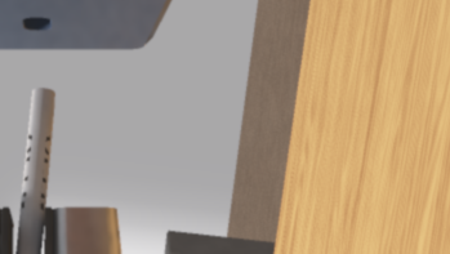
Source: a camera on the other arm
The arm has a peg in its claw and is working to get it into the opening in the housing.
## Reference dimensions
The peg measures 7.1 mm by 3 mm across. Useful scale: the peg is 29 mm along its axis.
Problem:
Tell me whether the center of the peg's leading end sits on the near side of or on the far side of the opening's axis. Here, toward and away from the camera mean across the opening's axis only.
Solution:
far side

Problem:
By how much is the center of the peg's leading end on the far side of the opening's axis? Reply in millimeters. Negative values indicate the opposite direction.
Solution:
11

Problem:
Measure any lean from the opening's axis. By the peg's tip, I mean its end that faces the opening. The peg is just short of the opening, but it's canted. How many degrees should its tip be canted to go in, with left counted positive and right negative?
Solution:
+5°

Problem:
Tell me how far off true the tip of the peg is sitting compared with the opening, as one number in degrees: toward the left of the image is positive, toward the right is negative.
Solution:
-5°

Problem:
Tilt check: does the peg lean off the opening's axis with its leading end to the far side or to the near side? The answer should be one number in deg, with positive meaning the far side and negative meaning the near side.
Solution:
15

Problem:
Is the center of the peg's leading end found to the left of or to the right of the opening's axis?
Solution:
right

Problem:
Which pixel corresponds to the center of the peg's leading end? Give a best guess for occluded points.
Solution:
[43, 98]

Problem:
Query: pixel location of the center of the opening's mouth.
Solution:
[37, 24]

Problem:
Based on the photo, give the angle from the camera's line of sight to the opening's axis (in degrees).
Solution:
78

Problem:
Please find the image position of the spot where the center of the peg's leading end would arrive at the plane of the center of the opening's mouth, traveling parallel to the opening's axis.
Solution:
[44, 41]

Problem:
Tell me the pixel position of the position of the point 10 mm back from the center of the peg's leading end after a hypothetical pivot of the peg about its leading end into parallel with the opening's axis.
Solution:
[43, 177]

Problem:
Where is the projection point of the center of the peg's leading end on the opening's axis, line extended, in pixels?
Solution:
[36, 86]

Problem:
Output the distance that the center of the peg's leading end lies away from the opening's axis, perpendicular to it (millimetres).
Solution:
11
